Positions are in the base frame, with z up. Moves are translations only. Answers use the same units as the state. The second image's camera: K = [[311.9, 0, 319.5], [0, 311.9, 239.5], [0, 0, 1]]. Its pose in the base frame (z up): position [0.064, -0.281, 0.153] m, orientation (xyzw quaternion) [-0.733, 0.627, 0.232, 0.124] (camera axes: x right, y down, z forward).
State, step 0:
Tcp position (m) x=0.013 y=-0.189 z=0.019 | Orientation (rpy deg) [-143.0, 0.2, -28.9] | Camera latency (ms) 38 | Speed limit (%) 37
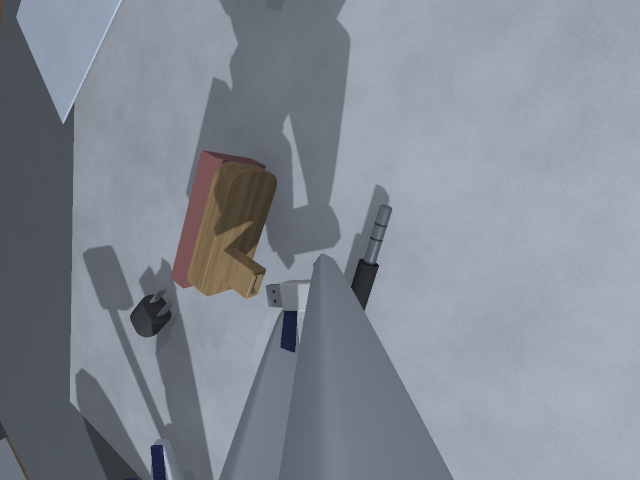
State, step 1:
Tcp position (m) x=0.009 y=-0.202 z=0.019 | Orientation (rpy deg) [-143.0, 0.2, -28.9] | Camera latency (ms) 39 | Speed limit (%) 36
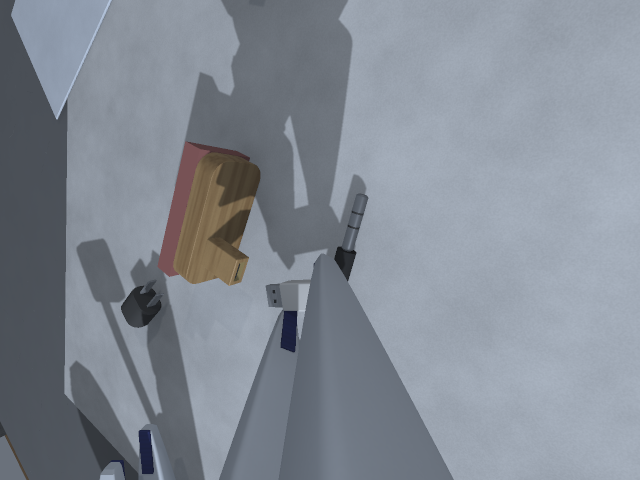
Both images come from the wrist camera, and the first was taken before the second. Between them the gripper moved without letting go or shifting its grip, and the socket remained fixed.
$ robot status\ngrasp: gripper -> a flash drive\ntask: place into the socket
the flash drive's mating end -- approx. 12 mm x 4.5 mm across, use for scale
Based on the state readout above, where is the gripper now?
x=0.009 y=-0.202 z=0.019
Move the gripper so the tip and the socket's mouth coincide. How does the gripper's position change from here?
x=0.010 y=0.020 z=0.003
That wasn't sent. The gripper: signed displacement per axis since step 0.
x=-0.004 y=-0.013 z=0.000
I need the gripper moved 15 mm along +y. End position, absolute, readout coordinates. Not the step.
x=0.009 y=-0.187 z=0.019
